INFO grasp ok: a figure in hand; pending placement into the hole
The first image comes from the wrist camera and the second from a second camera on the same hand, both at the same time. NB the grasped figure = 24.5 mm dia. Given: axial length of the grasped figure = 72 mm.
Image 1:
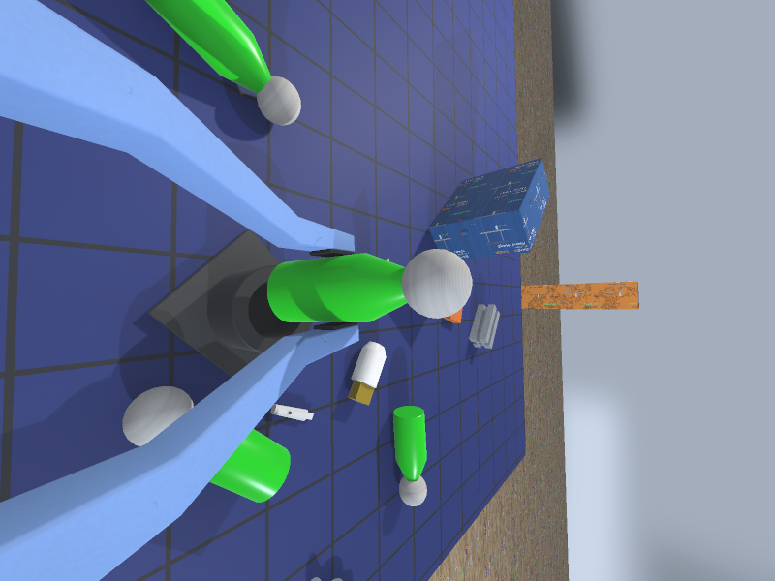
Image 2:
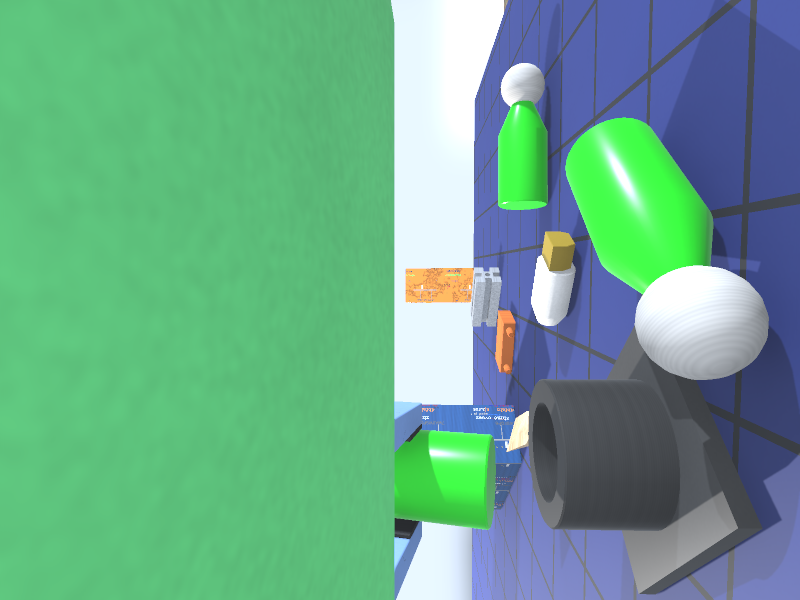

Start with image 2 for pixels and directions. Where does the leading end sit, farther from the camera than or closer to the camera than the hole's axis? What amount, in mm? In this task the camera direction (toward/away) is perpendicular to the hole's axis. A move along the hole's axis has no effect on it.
closer, 0.2 mm
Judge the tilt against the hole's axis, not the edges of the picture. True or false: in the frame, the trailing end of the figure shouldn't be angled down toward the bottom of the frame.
False
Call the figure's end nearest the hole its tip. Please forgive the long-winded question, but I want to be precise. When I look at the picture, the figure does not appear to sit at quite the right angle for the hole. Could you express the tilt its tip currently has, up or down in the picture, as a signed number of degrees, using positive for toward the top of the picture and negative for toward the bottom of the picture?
-4°
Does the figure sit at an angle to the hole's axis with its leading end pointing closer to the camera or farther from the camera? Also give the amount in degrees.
closer, 14°
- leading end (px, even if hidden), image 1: x=290, y=292
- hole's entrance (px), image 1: x=278, y=309
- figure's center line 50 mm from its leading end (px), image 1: x=403, y=285
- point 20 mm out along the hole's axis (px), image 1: x=304, y=310
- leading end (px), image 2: x=491, y=481
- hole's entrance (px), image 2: x=543, y=451
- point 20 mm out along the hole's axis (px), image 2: x=471, y=450
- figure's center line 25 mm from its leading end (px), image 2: x=403, y=472
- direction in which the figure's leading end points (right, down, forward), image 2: [0.96, -0.01, -0.29]
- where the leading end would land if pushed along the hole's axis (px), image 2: x=546, y=481
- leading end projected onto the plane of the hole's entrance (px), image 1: x=271, y=293
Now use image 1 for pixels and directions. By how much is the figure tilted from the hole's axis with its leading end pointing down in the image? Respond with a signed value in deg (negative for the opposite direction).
1
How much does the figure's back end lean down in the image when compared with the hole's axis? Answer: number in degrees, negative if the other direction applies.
-1
